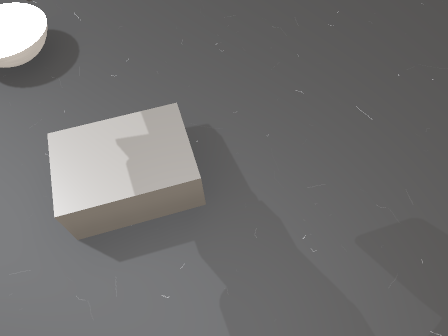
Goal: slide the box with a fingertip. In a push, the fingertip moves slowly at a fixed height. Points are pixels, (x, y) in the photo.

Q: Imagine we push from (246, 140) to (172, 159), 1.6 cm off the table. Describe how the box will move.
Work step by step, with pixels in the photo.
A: In the photo, it goes mostly left.
The center of mass is at (128, 169).
The push's line passes through the center of mass.
Pushing left, through the center of mass, slides it with almost no turn.
Answer: It slides along with almost no turn.
